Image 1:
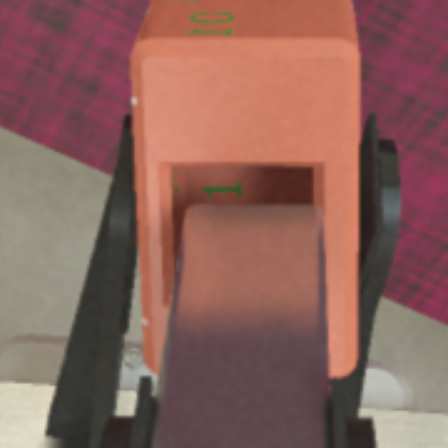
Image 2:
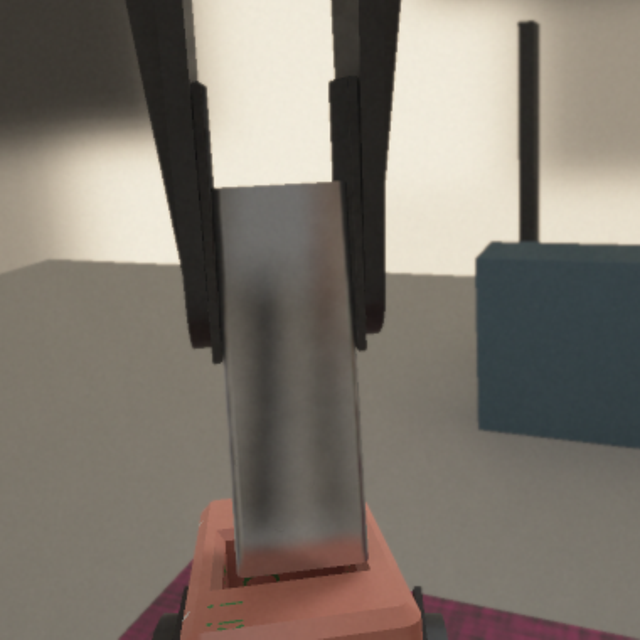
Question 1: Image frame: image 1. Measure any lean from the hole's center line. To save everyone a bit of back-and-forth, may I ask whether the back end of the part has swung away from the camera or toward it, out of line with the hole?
Away
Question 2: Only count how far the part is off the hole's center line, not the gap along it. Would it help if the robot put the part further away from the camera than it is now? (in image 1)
No
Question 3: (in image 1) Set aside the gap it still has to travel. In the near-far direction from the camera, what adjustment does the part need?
Move it nearer the camera.
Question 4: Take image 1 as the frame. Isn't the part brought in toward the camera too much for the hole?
No
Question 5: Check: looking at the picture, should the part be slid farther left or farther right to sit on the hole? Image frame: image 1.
Farther left
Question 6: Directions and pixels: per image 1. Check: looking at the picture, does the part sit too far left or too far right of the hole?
Too far right
